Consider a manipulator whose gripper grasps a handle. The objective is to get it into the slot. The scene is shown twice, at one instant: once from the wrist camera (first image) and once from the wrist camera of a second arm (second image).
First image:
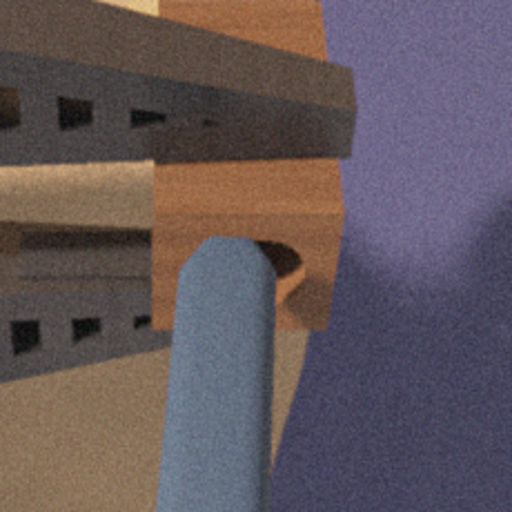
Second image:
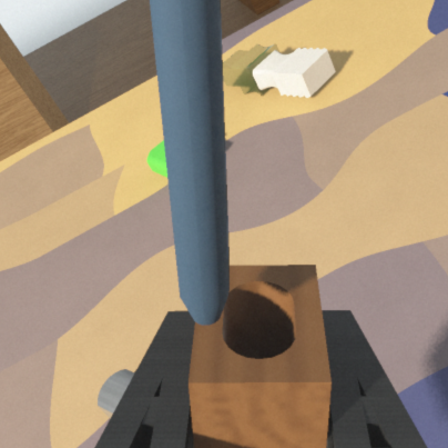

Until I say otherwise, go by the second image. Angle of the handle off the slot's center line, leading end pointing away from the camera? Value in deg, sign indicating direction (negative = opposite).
3

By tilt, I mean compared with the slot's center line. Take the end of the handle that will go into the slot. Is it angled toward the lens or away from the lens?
Away from the lens

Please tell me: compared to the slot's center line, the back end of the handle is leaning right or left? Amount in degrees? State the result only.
0 degrees

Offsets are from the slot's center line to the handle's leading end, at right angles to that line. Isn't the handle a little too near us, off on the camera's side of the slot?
Yes

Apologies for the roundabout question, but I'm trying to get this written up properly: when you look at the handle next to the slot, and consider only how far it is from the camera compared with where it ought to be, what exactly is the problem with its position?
It's too close to the camera

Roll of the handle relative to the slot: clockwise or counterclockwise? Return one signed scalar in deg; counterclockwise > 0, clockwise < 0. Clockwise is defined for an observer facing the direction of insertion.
1

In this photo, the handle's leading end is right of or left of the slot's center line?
Left

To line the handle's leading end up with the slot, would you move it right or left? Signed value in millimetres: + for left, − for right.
-5

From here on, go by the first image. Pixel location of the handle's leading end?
(229, 249)

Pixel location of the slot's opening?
(243, 274)

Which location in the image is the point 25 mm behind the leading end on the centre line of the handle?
(216, 451)

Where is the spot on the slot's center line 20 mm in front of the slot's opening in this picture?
(249, 424)

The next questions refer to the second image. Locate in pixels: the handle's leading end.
(207, 305)

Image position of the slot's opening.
(259, 317)

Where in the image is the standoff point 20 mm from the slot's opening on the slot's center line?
(257, 148)

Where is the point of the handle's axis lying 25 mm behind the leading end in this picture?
(191, 75)

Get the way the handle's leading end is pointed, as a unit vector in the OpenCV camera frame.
[0.01, 0.82, 0.58]

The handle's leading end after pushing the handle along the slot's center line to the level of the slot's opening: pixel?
(208, 329)

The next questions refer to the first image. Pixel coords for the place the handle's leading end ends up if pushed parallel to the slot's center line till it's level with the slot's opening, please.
(228, 227)

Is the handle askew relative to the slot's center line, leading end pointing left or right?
Right

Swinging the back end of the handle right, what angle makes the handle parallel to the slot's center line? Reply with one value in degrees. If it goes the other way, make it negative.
3
